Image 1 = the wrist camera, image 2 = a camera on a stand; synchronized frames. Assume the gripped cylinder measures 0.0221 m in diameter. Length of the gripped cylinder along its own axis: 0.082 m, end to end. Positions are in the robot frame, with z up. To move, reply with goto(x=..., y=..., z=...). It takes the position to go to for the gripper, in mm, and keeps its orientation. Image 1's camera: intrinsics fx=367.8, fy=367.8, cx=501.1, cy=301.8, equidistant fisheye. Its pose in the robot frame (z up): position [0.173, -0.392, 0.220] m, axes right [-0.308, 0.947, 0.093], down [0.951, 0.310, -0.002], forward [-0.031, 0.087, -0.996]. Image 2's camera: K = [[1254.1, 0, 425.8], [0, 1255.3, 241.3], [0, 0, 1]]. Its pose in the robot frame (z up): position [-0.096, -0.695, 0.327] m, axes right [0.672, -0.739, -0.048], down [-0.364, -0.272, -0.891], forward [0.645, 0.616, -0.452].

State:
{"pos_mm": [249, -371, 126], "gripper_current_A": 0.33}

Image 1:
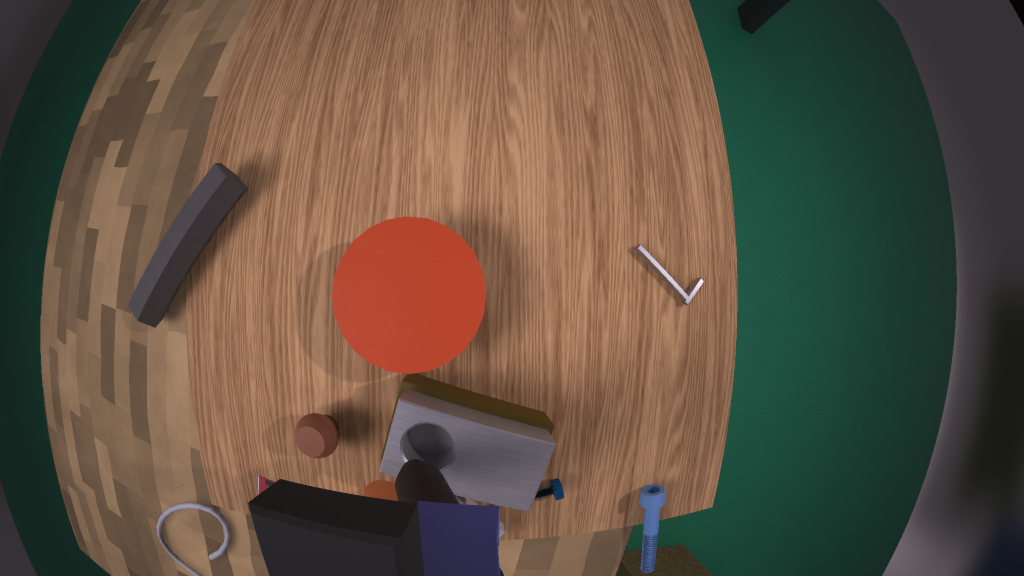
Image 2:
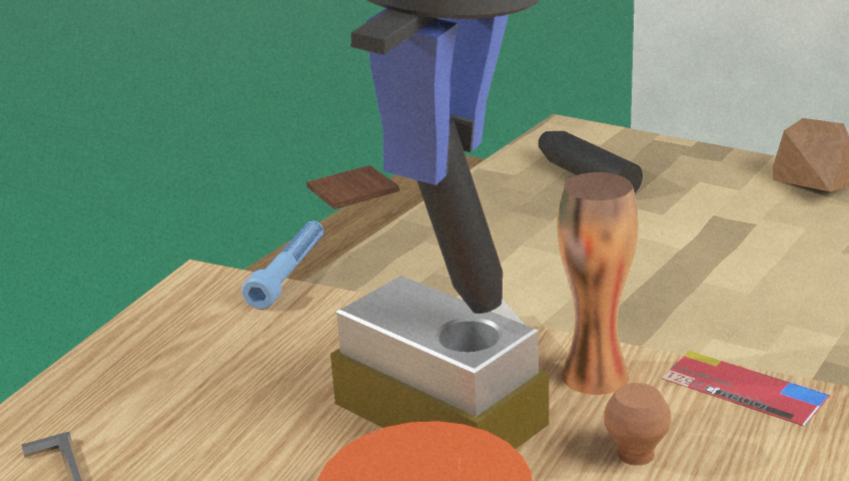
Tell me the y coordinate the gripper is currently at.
-371 mm
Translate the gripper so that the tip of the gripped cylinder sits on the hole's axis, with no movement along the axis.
goto(x=240, y=-368, z=126)
